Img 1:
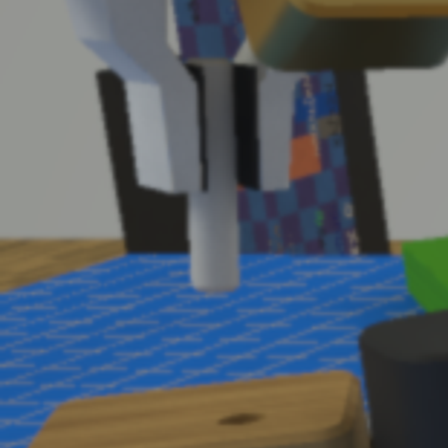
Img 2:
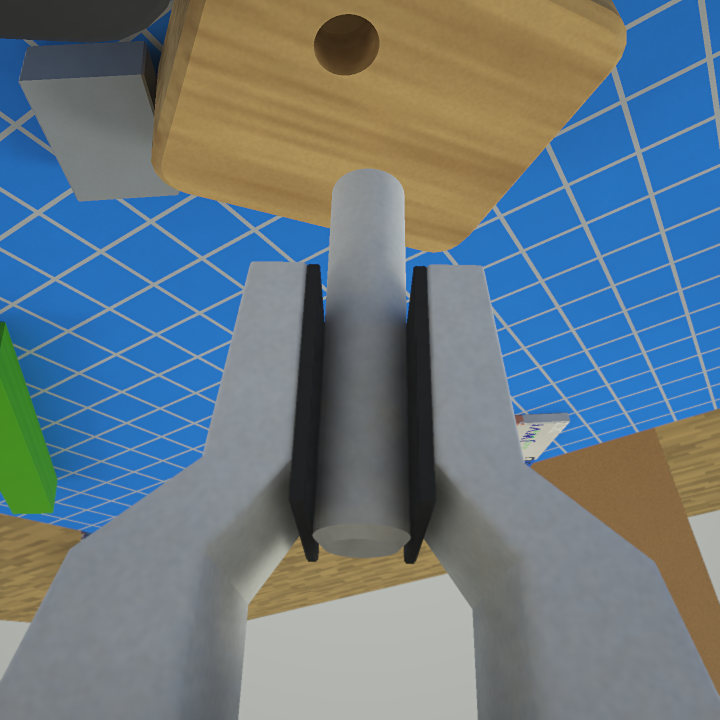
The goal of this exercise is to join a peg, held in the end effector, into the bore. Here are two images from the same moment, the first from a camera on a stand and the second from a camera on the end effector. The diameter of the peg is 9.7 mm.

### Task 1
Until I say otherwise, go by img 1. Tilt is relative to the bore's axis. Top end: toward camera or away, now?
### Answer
away
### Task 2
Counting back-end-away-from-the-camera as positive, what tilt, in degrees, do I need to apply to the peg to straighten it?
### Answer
-3 degrees
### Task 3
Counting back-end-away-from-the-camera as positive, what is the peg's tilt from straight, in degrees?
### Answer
3 degrees
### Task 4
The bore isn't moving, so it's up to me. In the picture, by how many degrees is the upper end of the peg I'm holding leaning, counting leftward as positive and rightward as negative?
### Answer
-7°
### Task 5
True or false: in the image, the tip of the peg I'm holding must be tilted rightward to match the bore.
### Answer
True
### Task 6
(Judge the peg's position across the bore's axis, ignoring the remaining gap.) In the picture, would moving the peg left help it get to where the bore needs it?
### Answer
No
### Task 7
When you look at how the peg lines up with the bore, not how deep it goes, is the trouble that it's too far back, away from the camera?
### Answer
Yes
